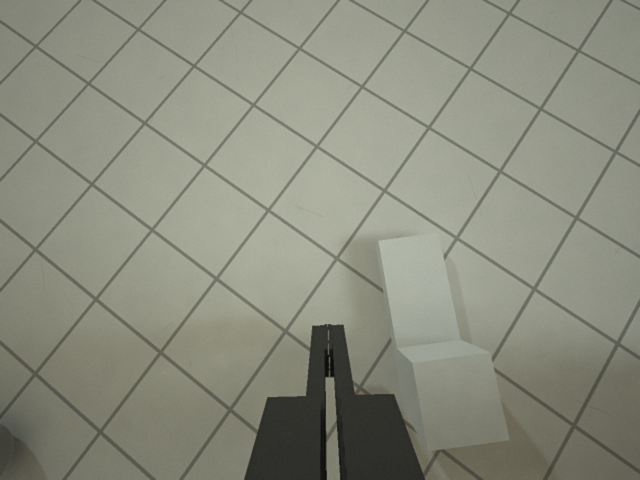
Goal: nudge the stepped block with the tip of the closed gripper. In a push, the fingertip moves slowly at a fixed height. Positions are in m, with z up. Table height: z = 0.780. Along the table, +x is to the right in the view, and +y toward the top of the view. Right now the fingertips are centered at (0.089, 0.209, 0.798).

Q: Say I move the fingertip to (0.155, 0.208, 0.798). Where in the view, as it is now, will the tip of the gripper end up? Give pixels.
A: (453, 339)

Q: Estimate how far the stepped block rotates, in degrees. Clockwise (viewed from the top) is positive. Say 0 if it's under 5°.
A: 0
